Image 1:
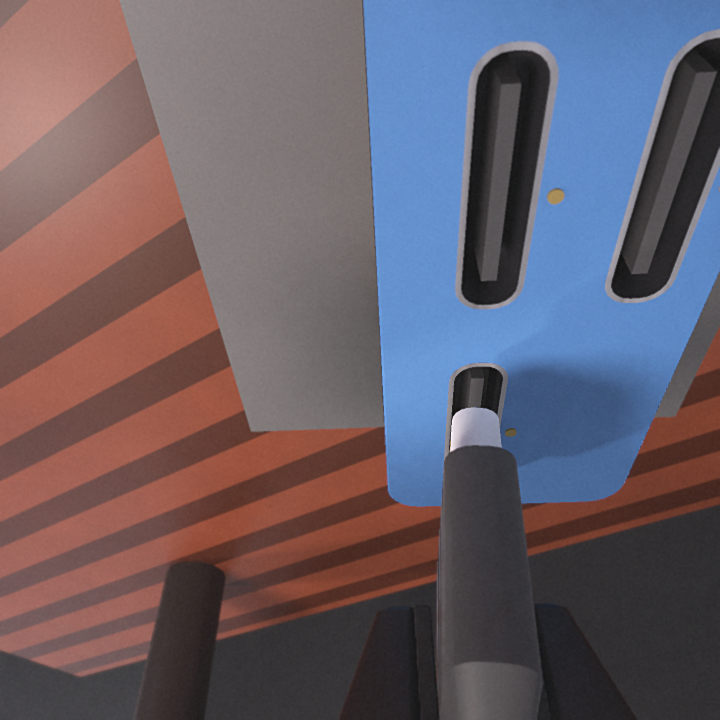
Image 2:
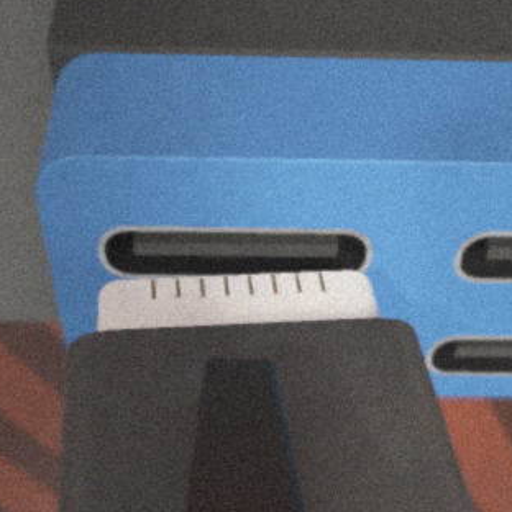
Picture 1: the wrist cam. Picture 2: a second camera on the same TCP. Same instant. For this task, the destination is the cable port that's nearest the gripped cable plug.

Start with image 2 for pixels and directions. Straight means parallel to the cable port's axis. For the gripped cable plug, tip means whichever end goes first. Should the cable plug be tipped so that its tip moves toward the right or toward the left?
Its tip should move toward the right.
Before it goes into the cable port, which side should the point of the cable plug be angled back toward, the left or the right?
It should be angled back toward the right.
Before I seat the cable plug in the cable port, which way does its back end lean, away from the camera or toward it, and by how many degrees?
Toward the camera, by 5.1 degrees.
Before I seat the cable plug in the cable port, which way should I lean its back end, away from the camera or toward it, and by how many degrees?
Away from the camera, by 5.1 degrees.
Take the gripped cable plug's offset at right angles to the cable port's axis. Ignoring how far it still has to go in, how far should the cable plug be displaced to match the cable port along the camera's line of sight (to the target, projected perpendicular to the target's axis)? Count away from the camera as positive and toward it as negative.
+1.6 mm
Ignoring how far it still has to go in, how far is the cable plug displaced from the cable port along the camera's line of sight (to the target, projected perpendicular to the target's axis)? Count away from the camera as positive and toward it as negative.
-1.6 mm
